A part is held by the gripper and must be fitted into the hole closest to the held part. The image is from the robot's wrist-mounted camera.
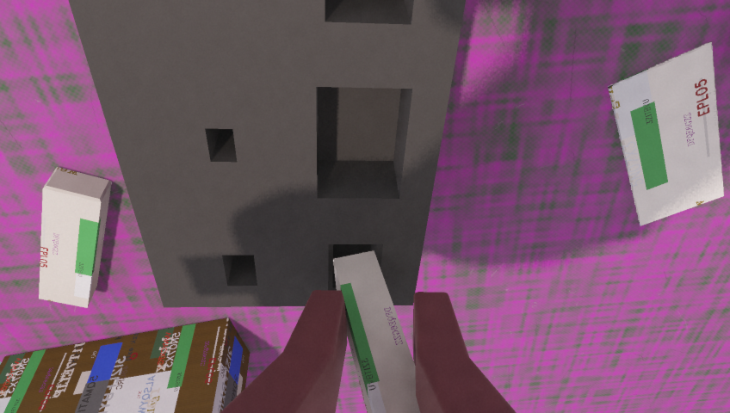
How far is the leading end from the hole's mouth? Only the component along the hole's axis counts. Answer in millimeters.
1.2 mm
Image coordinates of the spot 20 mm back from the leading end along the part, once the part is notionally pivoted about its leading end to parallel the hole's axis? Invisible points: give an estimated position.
(357, 334)
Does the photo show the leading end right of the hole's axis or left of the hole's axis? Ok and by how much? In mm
0.0 mm
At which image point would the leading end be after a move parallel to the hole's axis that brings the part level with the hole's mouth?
(354, 270)
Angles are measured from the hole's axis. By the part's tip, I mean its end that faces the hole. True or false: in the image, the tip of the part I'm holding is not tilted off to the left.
False
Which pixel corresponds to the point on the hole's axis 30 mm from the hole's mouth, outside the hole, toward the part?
(359, 366)
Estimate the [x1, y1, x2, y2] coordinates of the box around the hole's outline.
[332, 247, 377, 291]
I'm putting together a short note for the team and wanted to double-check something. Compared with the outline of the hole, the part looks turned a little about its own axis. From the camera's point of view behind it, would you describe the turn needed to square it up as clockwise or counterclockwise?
Clockwise
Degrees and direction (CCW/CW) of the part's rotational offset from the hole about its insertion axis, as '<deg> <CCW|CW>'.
5.1 CCW
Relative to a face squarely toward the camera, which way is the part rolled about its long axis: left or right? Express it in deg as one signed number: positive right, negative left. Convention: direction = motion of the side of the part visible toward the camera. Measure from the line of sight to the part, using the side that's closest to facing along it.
8.5
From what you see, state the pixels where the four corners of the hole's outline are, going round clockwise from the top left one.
(333, 248), (377, 247), (373, 291), (332, 291)
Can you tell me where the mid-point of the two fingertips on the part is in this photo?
(379, 320)
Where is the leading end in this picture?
(354, 273)
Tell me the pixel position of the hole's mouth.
(354, 270)
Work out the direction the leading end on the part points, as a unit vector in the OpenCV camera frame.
[-0.24, -0.64, 0.73]
